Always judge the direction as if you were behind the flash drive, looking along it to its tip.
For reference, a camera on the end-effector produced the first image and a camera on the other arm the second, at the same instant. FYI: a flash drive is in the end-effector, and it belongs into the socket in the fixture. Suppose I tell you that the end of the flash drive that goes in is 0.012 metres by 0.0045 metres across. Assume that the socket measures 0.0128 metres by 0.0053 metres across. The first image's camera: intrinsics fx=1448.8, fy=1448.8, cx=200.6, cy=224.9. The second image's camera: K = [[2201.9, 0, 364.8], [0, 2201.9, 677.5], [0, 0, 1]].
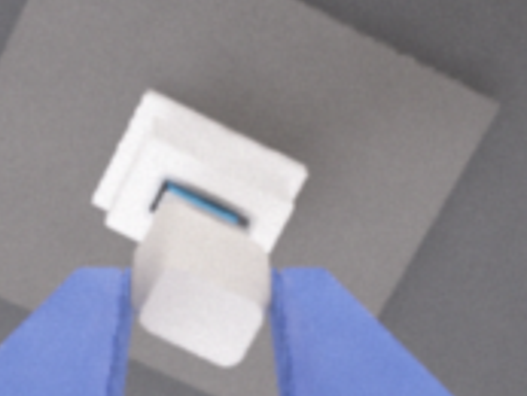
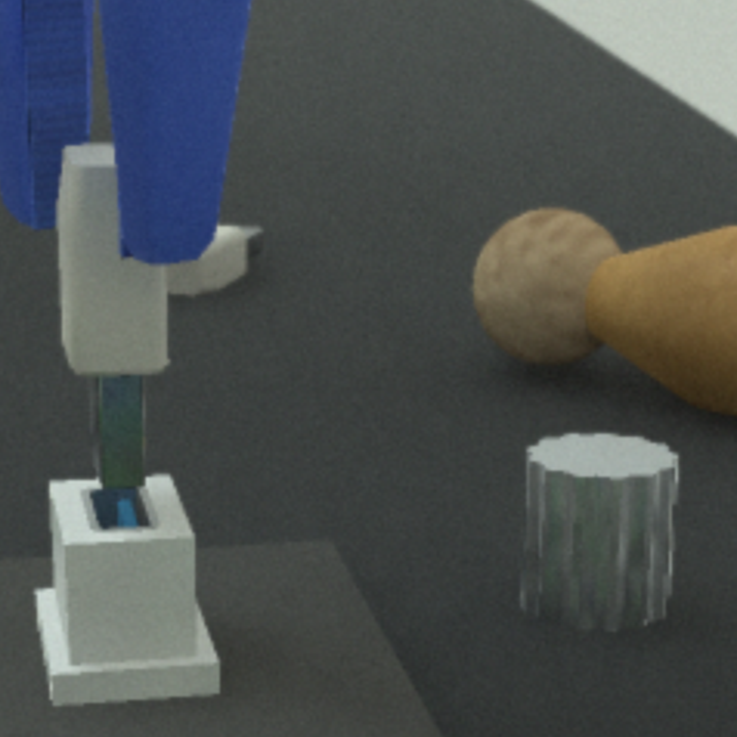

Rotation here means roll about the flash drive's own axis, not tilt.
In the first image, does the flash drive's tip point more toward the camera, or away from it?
Away
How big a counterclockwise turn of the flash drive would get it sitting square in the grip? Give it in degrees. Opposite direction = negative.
26.9
